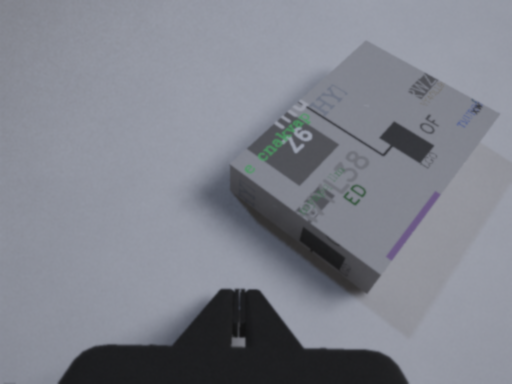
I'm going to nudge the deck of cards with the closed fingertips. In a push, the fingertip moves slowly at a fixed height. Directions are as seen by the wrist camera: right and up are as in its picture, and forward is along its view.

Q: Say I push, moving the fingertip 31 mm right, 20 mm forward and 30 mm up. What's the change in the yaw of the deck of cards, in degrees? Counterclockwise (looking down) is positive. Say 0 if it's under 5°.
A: 0
